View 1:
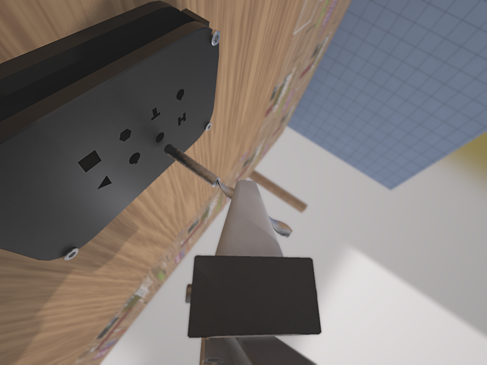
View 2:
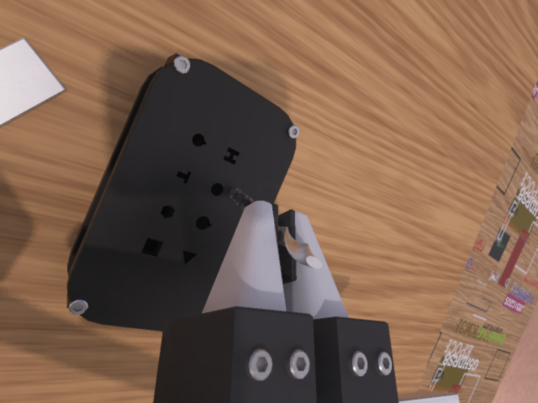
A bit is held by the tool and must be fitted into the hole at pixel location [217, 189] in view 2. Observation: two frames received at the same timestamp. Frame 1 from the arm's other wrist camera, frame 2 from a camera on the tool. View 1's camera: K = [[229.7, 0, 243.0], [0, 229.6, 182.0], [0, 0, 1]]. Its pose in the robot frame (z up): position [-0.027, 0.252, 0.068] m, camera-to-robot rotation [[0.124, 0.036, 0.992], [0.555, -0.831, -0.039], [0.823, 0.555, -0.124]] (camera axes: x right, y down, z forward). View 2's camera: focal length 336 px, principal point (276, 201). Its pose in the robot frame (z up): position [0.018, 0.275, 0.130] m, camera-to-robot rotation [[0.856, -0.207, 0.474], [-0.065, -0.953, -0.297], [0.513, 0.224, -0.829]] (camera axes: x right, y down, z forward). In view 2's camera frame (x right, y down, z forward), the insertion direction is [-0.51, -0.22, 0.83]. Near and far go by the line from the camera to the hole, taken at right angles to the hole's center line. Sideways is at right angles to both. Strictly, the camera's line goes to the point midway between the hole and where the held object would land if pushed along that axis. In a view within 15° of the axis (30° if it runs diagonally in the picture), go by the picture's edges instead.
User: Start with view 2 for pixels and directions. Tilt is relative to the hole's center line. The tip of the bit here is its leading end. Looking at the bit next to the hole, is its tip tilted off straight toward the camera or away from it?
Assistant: Its tip is tilted off away from the camera.
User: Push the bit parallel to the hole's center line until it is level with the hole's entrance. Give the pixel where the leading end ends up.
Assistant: (232, 192)
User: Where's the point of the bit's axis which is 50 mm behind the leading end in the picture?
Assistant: (293, 244)
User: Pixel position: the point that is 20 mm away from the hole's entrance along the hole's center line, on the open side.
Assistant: (241, 202)
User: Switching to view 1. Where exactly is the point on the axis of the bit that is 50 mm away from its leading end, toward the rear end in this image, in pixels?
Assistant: (266, 217)
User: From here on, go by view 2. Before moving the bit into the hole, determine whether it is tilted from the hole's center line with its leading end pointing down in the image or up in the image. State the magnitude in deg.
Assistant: Up, 5 degrees
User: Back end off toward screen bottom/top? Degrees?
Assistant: Toward screen bottom, 5°
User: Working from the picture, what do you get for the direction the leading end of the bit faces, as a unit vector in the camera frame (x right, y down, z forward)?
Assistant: [-0.37, -0.25, 0.89]
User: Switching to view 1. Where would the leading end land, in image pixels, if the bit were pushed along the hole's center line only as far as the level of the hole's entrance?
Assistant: (163, 145)
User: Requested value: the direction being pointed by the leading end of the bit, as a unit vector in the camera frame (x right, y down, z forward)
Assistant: [-0.80, -0.54, 0.28]
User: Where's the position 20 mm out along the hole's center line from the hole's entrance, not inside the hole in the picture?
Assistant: (200, 165)
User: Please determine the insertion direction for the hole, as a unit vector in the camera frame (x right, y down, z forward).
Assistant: [-0.82, -0.55, 0.12]
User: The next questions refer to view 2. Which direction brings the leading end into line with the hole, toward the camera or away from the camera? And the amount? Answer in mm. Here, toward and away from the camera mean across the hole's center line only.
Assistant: Toward, 6.1 mm
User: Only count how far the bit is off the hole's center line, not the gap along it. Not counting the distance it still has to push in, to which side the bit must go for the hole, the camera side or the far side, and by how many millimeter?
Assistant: To the camera side, 6.1 mm.
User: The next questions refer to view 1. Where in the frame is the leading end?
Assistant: (167, 147)
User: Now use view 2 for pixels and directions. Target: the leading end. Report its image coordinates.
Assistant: (235, 193)
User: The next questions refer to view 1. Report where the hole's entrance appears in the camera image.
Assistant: (160, 137)
